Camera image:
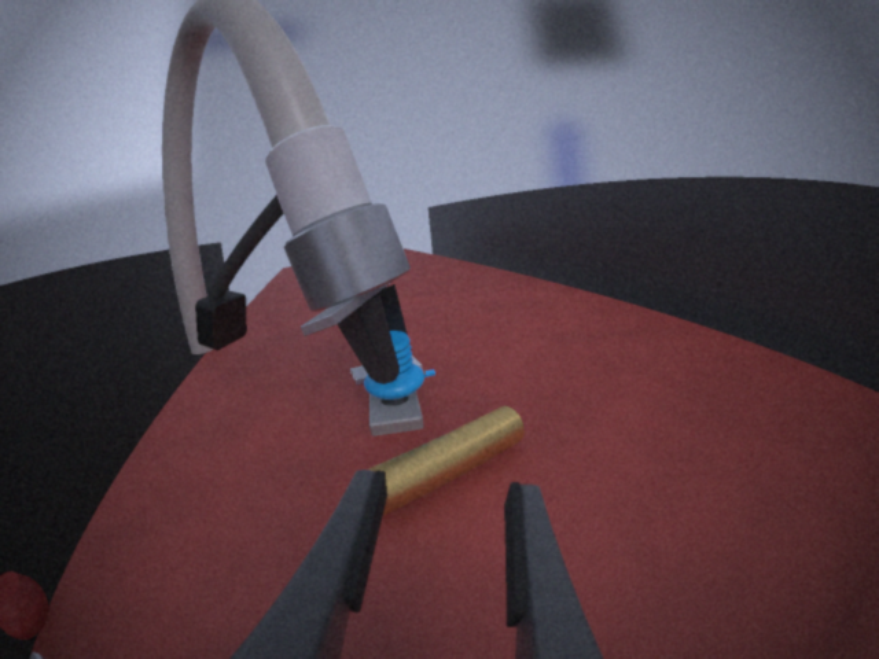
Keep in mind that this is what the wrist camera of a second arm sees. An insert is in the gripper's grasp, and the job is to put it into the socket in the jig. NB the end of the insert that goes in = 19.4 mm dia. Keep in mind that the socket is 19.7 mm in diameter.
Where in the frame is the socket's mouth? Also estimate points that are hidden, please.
[395, 398]
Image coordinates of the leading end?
[397, 396]
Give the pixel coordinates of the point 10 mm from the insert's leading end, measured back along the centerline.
[395, 385]
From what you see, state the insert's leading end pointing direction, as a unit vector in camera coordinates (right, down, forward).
[0.10, 0.91, 0.40]
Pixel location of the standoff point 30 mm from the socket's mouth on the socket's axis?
[389, 361]
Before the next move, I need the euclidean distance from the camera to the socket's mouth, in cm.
27.2 cm
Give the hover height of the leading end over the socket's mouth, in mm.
1.1 mm
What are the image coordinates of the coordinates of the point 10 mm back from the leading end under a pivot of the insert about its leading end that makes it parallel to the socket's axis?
[395, 384]
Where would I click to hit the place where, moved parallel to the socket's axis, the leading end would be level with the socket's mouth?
[397, 398]
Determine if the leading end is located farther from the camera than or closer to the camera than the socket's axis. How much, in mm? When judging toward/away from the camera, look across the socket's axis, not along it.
farther, 0.6 mm
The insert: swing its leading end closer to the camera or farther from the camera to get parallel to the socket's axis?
closer
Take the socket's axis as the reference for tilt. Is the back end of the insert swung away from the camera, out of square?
No
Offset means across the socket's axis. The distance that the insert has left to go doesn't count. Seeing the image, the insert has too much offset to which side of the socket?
The right
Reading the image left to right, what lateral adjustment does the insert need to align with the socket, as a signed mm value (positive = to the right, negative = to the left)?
-1.8 mm
